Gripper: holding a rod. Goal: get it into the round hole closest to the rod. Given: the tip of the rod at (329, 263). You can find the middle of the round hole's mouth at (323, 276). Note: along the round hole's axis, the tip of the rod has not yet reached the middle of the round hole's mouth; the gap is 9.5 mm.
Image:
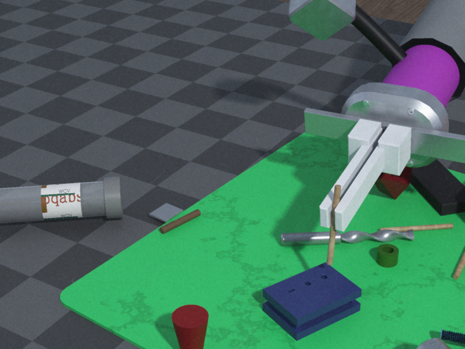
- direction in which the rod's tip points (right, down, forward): [-0.05, 0.92, 0.39]
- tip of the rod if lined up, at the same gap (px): (324, 264)
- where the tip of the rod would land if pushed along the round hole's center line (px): (328, 275)
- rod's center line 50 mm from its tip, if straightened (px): (332, 199)

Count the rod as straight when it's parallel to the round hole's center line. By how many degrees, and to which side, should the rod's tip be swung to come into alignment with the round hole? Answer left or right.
3 degrees, right

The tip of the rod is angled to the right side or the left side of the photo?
It is angled to the left side.

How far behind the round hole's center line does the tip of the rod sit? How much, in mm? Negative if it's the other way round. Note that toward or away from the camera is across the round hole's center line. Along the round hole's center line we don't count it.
2

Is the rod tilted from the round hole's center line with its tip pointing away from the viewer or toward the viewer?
toward

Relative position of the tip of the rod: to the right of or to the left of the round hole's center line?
right
